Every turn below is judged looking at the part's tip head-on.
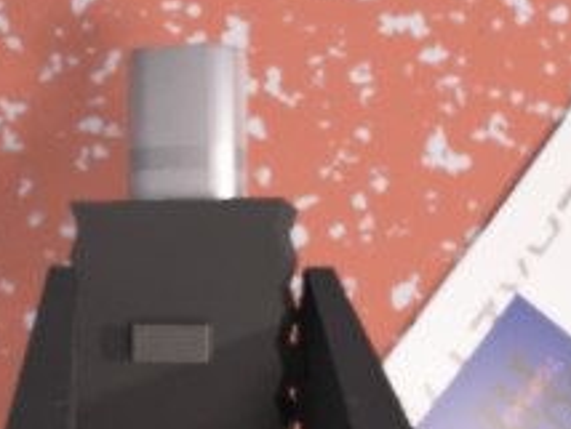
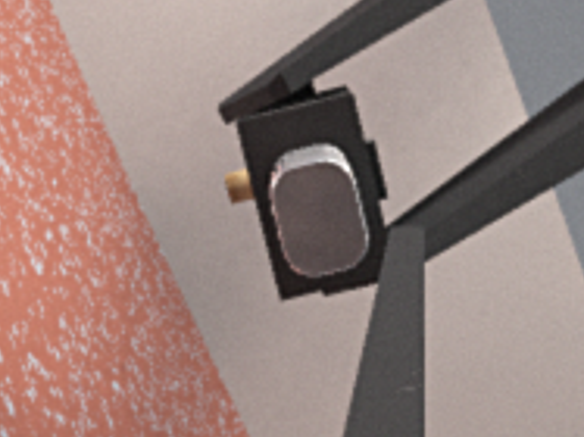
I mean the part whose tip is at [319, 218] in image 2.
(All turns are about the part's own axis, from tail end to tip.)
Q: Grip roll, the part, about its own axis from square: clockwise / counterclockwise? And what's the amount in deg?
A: 16° clockwise
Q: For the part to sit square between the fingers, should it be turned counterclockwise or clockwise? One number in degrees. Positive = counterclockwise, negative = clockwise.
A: +16
